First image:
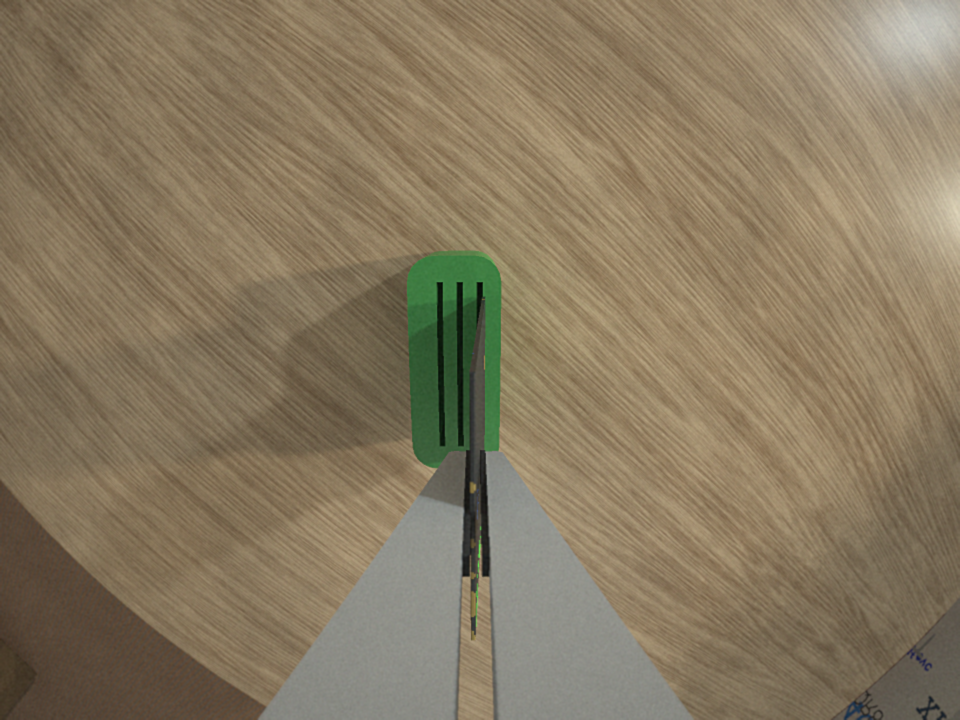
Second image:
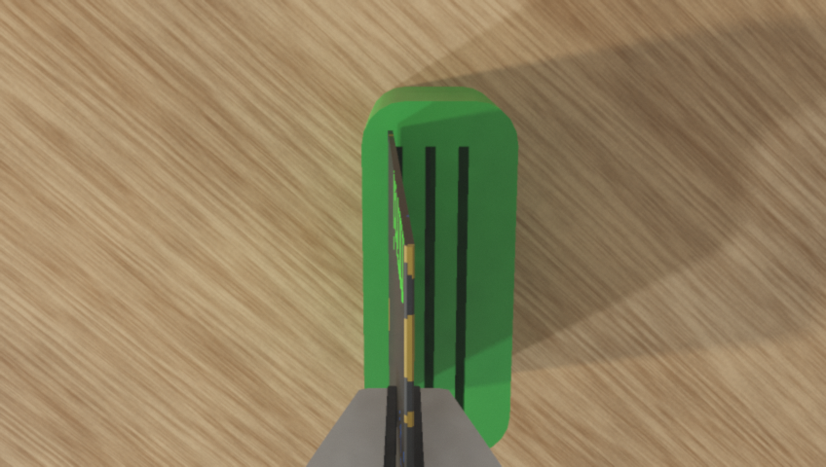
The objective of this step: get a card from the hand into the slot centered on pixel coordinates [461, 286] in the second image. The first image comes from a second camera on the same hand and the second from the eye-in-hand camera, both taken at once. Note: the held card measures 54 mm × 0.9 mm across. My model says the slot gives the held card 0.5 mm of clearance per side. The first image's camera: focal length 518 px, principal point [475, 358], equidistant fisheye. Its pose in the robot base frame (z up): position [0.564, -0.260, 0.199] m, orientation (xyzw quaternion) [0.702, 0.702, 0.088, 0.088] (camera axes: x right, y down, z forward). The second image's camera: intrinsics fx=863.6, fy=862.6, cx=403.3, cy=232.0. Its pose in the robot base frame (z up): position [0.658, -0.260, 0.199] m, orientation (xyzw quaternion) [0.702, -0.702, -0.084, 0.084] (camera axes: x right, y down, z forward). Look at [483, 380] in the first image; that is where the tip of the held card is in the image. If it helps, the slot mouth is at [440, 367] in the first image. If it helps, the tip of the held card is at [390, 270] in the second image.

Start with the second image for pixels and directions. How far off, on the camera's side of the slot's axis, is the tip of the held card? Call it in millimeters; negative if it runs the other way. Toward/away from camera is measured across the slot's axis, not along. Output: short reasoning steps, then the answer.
The second image: tip at [390, 270], slot at [461, 286]
The first image: tip at [483, 380], slot at [440, 367]
Let g be the gap along the axis, d the offset away from the second image's camera, and s the offset to the right in the second image
s ≈ -13.4 mm
In the second image it looks -6.0 mm out along the axis: 0.3 g + 0.94 d + 0.12 s = -6.0
In the first image it looks 0.5 mm out along the axis: 0.27 g - 0.91 d + 0.32 s = 0.5
Solving: g = 1.0 mm, d = -5.0 mm
Final answer: 5.0

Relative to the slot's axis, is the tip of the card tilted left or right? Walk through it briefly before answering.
Tip at [390, 270]
50 mm back along its center line: [398, 371]
If it were straight, that would be at [385, 371]
The difference has a component of 12.9 px right
At about 7.33 px/mm, that's 12.9 / 7.33 = 1.8 mm
Its rear end leans asin(1.8 / 50) = 2° that way, so its tip points left
Final answer: Left

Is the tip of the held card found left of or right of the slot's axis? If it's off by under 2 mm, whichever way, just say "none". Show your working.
Tip at [390, 270], slot at [461, 286]
Gap along the axis ≈ 1.1 mm
Pushed straight in, it lands at [390, 268]
Its miss has a component of 68.8 px left
Scale that way ≈ 5.15 px/mm
Offset = 68.8 / 5.15 = 13.4 mm
Final answer: Left
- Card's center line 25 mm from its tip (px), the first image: [481, 406]
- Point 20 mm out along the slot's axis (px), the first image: [436, 386]
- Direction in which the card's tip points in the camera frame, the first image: [0.04, -0.25, 0.97]
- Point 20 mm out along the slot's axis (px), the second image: [469, 321]
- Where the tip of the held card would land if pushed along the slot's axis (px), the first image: [483, 379]

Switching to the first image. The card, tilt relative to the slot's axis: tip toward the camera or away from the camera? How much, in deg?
0°
